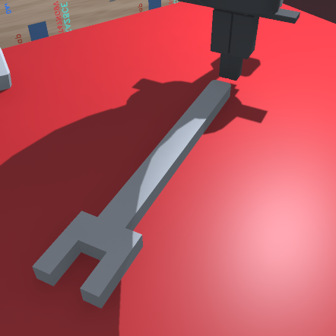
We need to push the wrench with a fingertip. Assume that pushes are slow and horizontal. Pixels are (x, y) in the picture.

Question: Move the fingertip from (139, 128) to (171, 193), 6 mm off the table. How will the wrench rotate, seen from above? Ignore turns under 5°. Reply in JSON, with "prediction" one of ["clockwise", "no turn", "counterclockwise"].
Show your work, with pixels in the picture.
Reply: In the picture, it goes mostly down.
The center of mass is at (158, 168).
The push's line passes through the center of mass.
Pushing down, through the center of mass, slides it with almost no turn.
Answer: {"prediction": "no turn"}
